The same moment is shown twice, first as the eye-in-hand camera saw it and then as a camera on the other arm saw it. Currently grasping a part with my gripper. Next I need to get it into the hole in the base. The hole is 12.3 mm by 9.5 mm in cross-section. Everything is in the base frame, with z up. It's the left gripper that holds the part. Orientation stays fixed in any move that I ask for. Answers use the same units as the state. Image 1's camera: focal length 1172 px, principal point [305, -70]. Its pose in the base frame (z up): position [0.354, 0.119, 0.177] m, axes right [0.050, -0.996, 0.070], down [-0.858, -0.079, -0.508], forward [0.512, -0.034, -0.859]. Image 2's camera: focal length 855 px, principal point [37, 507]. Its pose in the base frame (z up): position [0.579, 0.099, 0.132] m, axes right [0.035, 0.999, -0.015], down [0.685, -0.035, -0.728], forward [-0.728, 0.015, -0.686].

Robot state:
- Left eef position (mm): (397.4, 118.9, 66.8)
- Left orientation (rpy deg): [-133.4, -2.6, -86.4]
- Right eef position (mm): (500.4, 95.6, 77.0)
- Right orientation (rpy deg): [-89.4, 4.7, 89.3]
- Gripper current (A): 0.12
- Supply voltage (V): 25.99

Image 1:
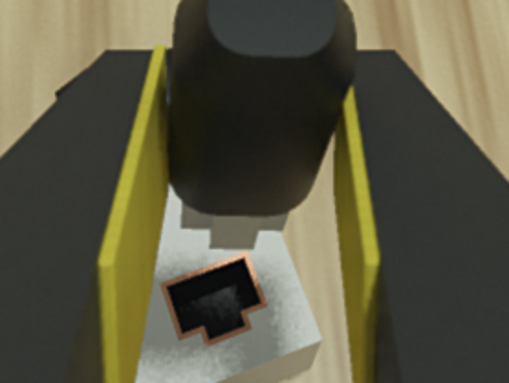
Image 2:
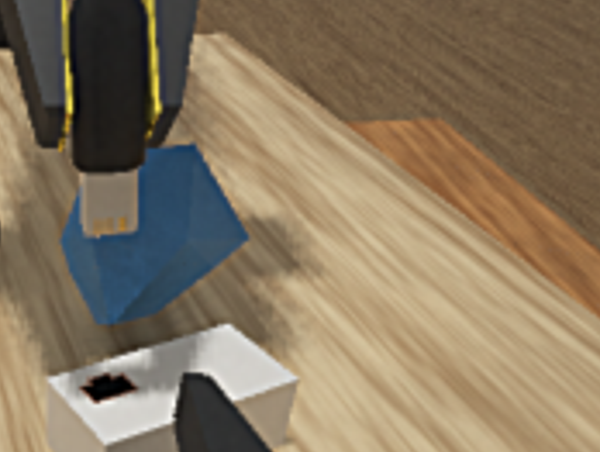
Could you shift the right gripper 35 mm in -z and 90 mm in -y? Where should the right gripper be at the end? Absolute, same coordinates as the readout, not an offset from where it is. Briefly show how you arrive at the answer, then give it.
Now at (500.4, 95.6, 77.0)
Move by (0.0, -90.0, -35.0)
x: 500.4 + 0.0 = 500.4
y: 95.6 - 90.0 = 5.6
z: 77.0 - 35.0 = 42.0
So: (500.4, 5.6, 42.0)

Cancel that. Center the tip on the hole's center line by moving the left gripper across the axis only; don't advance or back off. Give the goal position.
(397.3, 120.9, 66.8)
